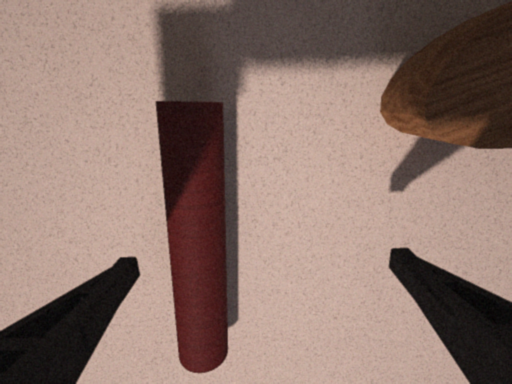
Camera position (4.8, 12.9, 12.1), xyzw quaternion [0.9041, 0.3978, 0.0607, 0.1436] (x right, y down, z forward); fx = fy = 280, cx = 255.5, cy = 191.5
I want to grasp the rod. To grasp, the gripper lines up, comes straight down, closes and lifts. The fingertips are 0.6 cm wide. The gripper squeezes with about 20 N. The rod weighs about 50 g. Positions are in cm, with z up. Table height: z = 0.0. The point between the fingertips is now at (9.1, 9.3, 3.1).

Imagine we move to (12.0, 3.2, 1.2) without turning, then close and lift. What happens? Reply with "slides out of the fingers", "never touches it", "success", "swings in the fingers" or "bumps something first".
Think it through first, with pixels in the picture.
Open fingertips: (119, 353) and (303, 348)
Their height above the table: 1.2 cm
Way in: clear.
The fingers overlap it by 1.2 cm from their tips.
Width at the pads: 2.3 cm
Once gripped, the pads press on it about 5° from head-on.
Weight: about 50 g
Center of mass: (198, 244), 5.9 cm horizontally from the middle of where it's gripped
The pads can hold that.
Answer: success
